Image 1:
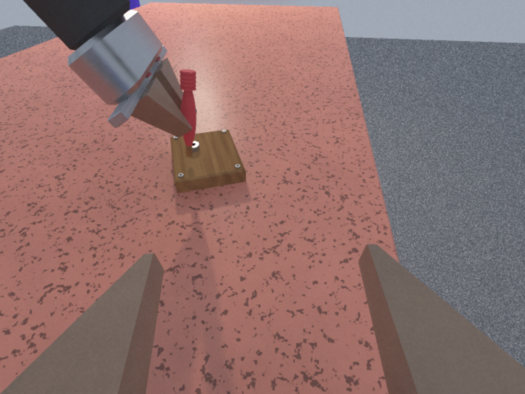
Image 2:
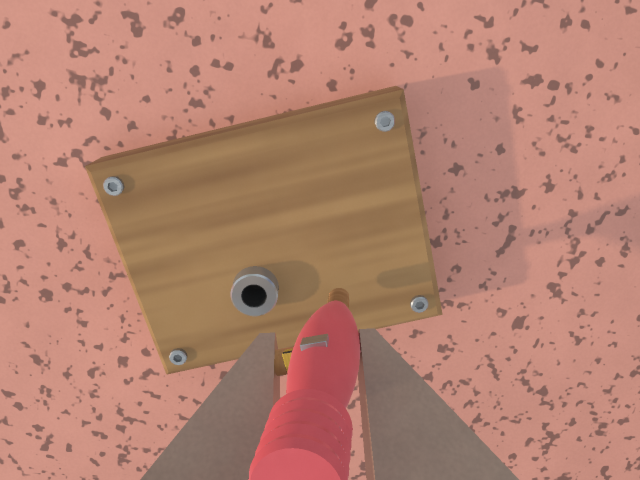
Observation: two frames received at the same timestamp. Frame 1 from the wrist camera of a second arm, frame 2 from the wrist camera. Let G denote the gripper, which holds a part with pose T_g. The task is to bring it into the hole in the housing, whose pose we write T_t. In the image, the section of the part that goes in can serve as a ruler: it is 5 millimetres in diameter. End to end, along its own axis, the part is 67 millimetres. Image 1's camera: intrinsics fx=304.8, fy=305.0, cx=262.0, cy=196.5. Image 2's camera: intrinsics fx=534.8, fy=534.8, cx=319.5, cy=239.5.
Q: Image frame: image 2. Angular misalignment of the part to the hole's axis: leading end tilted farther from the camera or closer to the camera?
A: Farther

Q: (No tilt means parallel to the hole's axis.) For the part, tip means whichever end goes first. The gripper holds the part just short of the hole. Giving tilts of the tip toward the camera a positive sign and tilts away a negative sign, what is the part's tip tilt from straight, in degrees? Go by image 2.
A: -7°

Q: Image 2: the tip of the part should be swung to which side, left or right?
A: left

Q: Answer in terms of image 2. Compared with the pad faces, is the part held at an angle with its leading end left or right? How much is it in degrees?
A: 7° right
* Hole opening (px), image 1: [192, 144]
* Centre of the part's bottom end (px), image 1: [189, 155]
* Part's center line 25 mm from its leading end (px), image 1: [188, 126]
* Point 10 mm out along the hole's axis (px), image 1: [191, 134]
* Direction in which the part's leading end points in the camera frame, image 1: [-0.11, 0.84, 0.53]
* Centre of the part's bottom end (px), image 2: [339, 297]
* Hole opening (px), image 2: [254, 296]
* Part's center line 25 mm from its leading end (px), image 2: [329, 341]
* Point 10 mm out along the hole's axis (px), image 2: [249, 316]
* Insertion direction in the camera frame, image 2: [-0.02, -0.34, 0.94]
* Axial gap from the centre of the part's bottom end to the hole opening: 1 mm
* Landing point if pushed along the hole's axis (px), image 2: [339, 296]
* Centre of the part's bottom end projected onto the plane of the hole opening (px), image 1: [189, 156]

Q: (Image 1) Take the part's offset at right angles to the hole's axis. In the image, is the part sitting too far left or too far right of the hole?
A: Left

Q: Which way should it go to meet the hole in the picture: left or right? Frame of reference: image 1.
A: Right
